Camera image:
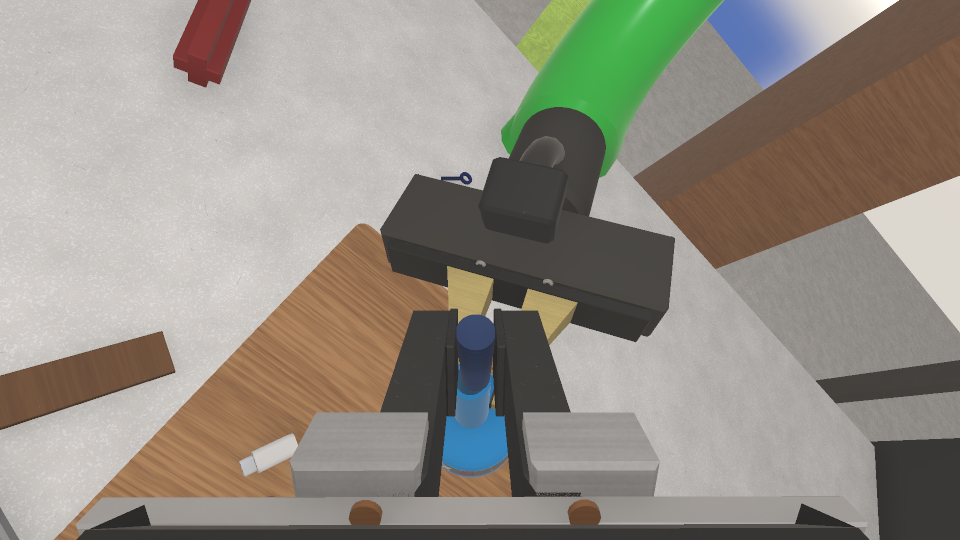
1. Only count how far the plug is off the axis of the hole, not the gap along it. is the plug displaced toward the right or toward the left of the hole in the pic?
toward the right
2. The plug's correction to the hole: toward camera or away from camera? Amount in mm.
Away from camera, 1 mm.
